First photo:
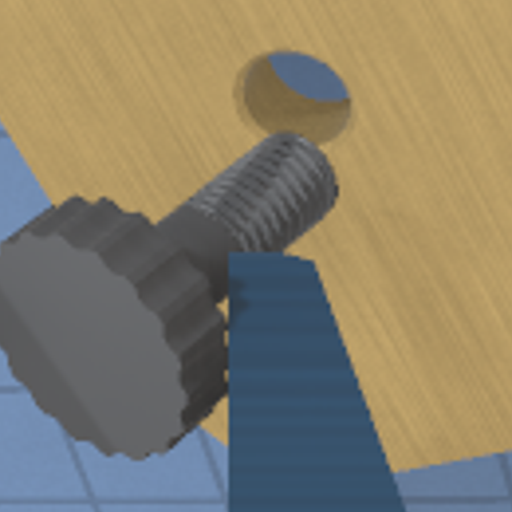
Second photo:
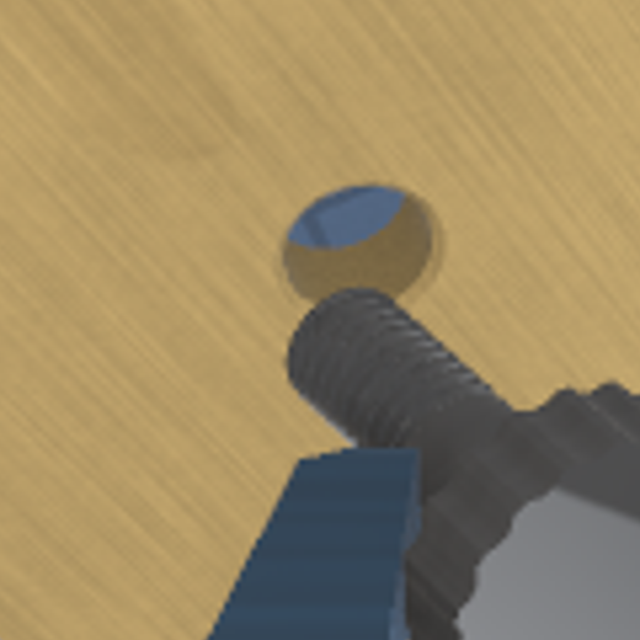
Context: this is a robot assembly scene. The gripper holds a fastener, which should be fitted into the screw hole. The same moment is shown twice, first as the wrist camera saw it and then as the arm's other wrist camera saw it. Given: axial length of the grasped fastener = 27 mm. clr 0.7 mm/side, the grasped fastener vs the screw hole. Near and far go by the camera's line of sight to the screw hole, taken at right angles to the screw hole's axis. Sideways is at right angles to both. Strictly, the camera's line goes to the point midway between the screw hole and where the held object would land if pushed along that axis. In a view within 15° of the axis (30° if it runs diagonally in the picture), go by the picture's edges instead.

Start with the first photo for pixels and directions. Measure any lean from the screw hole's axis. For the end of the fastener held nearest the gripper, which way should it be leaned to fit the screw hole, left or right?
right
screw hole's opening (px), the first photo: (294, 104)
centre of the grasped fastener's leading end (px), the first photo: (300, 173)
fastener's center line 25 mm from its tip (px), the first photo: (98, 335)
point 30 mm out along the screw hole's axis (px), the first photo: (178, 329)
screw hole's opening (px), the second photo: (360, 255)
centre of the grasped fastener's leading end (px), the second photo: (340, 342)
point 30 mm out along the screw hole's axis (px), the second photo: (477, 566)
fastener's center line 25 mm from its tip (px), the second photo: (584, 570)
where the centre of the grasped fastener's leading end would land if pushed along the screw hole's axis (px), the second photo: (311, 260)
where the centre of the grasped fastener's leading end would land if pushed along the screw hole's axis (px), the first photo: (329, 113)
